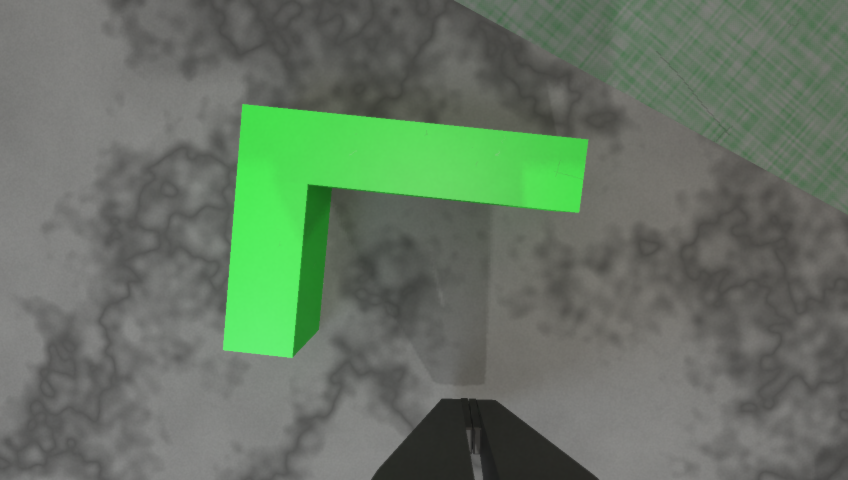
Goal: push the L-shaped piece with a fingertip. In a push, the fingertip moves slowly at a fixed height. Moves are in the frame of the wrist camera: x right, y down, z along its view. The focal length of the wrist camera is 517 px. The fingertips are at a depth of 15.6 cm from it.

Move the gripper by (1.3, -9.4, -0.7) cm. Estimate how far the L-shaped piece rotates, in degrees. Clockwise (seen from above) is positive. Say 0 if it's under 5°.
-38
